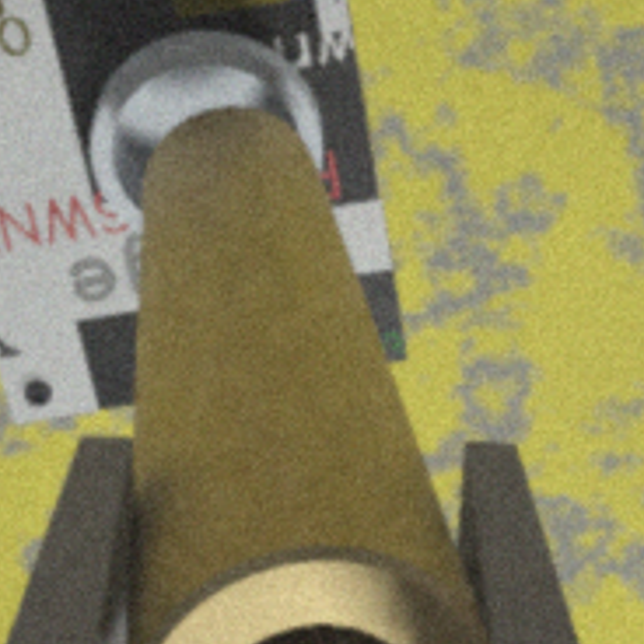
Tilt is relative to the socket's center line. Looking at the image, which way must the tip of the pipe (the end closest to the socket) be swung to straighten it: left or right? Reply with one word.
right

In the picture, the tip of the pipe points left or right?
left

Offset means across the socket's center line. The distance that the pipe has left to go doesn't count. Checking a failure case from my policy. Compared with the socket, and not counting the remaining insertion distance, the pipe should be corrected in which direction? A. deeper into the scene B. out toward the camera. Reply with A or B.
B

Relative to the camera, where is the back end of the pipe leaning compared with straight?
Toward the camera

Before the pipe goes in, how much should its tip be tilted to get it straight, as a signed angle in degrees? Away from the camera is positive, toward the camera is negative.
-10°

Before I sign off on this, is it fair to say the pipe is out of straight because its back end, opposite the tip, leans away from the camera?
No

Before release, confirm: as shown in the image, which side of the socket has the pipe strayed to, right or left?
Right

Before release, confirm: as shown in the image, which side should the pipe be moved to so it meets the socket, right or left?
Left
